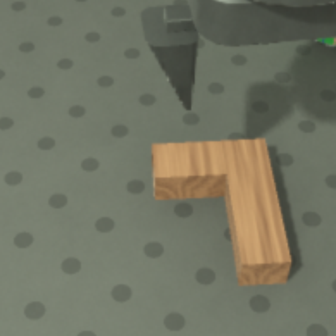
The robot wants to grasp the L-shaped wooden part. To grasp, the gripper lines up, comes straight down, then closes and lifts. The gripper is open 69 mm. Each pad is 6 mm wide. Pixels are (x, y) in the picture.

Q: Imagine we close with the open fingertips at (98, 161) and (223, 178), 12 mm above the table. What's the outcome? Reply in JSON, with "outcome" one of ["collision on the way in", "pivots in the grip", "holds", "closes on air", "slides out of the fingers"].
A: {"outcome": "collision on the way in"}
